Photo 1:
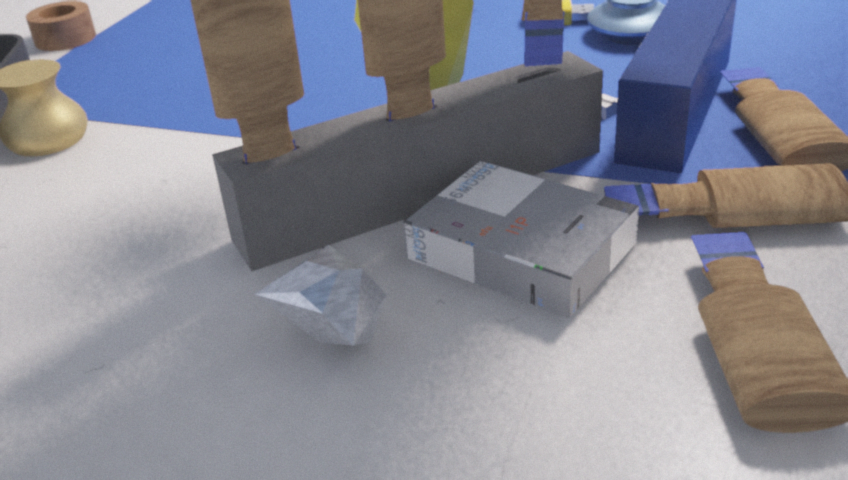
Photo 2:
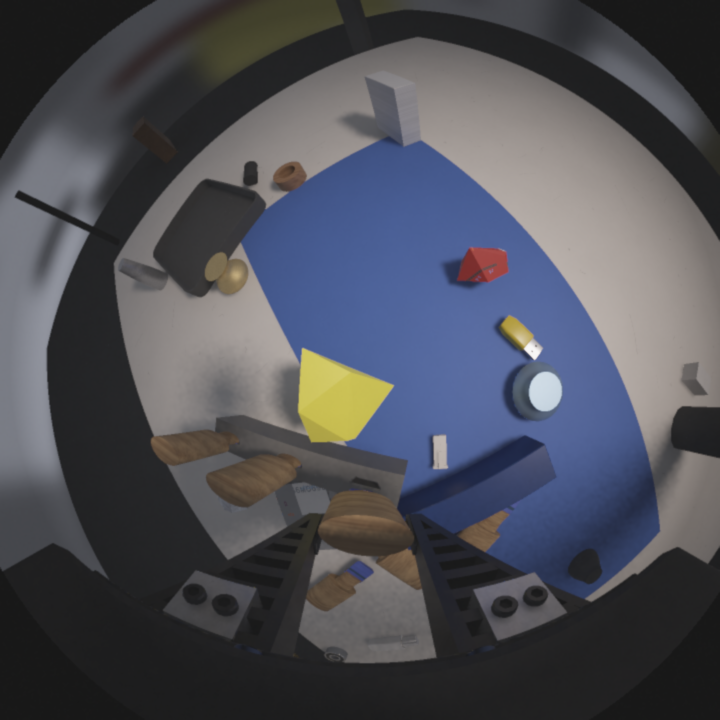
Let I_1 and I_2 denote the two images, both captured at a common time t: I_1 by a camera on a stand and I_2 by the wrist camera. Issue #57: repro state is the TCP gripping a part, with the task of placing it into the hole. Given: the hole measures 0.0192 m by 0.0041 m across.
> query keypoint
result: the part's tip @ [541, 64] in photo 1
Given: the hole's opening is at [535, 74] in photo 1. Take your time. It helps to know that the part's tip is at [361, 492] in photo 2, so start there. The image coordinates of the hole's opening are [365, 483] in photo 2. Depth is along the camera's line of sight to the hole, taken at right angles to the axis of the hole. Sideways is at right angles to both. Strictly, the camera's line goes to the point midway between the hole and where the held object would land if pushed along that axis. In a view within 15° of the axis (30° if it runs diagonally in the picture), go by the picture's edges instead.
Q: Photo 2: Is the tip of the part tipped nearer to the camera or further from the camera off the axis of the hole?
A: Further
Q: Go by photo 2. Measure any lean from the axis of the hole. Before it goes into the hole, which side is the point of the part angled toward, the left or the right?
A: It's angled toward the left.
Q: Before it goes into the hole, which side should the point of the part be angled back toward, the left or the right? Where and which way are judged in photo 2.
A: It should be angled back toward the right.
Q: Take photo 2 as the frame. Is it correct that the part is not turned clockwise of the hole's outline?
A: Yes
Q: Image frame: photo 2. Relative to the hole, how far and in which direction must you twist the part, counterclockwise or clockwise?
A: Twist it 4° clockwise.
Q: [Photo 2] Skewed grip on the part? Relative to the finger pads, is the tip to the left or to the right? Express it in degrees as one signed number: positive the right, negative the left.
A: -2
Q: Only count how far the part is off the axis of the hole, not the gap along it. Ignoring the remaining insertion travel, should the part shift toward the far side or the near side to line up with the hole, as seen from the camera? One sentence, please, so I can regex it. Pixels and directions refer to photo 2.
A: It should shift toward the near side.
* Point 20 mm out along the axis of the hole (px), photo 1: [535, 24]
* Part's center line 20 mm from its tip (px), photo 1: [542, 10]
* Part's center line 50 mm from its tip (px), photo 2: [363, 512]
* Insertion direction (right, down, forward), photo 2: [0.21, 0.10, 0.97]
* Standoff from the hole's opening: 5.5 mm
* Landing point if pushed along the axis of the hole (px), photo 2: [363, 488]
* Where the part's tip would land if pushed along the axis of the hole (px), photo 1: [541, 78]
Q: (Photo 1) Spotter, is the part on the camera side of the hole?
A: Yes
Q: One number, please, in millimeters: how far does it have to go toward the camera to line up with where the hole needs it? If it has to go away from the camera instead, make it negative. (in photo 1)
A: -3.8 mm
